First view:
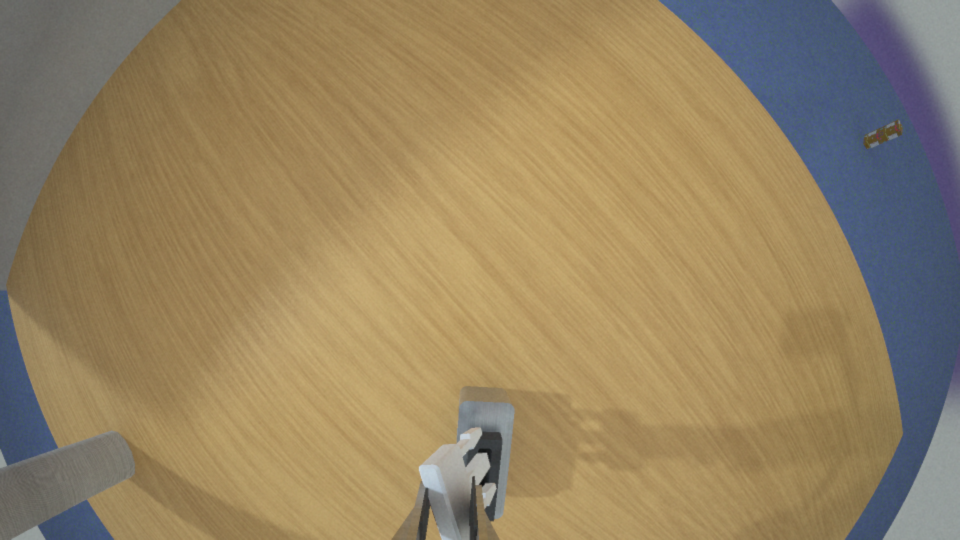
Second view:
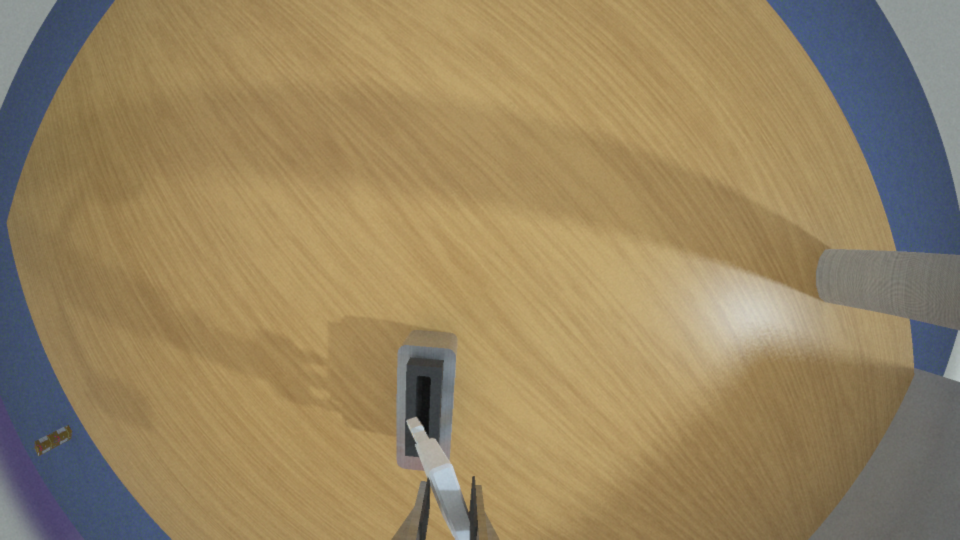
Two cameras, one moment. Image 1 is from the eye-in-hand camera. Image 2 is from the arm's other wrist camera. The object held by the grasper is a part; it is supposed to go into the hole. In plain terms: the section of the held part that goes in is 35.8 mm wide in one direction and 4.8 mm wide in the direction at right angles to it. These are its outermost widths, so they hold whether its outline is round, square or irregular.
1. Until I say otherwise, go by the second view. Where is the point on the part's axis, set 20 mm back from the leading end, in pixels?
(434, 471)
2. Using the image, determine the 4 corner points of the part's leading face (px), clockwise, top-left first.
(406, 420), (416, 416), (436, 473), (426, 477)
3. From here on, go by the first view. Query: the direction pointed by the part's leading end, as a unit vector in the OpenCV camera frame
[0.31, 0.04, 0.95]
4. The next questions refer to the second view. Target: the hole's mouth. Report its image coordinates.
(422, 414)
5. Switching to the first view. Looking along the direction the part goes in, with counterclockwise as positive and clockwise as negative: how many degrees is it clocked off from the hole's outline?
17.7°
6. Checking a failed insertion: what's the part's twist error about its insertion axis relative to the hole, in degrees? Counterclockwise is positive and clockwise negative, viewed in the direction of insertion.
17.7°
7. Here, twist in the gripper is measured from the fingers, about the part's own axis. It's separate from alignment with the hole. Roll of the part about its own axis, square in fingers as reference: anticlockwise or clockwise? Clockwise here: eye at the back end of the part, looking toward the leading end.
Anticlockwise
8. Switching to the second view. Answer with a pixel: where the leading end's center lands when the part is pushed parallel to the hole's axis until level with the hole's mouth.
(423, 443)
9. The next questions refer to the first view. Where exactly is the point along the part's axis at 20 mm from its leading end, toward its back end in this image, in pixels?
(468, 480)
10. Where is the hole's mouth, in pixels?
(482, 482)
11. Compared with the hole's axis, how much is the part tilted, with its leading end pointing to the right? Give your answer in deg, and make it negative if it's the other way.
+20.4
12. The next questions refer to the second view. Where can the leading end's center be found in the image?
(421, 448)
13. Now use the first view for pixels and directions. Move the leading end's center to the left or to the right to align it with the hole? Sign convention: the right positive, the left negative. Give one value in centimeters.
-0.20
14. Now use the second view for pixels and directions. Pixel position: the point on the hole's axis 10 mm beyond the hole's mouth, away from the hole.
(419, 425)
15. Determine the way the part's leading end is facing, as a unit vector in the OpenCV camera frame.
[-0.37, -0.03, 0.93]
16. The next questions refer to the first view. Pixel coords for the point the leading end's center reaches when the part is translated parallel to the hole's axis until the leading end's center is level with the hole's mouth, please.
(483, 455)
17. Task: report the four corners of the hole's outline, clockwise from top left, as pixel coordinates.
(478, 448), (492, 448), (485, 514), (472, 513)
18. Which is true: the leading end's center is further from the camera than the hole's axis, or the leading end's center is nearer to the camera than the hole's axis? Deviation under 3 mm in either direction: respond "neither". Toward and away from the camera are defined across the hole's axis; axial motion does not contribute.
Nearer
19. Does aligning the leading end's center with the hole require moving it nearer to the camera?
No
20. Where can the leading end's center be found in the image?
(483, 459)
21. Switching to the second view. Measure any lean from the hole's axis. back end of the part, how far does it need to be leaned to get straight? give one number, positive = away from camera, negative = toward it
+7.2°
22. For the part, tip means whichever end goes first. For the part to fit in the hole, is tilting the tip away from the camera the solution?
No
